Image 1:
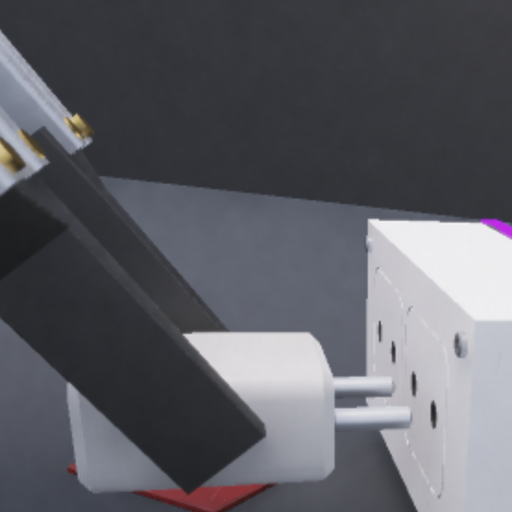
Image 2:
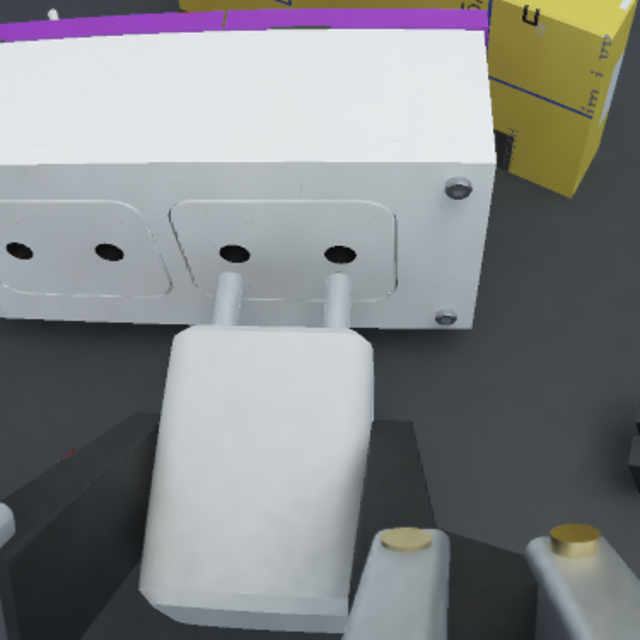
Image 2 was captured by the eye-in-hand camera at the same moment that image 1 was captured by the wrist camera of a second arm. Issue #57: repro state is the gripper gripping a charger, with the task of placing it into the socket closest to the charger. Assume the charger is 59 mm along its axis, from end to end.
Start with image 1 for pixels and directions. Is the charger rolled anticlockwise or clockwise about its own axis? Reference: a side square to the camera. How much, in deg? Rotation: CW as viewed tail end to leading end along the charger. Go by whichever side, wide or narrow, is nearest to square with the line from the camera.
Clockwise, 19°
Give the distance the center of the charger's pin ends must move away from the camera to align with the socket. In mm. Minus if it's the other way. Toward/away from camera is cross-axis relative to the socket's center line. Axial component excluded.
-0.2
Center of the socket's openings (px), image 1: [423, 398]
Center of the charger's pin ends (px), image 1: [401, 401]
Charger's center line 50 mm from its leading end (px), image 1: [136, 409]
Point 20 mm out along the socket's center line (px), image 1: [323, 401]
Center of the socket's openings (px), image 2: [287, 254]
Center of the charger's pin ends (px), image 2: [285, 277]
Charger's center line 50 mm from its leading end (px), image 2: [261, 562]
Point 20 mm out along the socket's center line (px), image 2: [277, 354]
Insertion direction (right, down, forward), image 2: [0.00, -0.81, 0.59]
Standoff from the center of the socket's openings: 4.5 mm
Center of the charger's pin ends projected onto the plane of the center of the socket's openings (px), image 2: [287, 255]
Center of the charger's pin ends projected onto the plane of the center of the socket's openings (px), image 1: [423, 400]
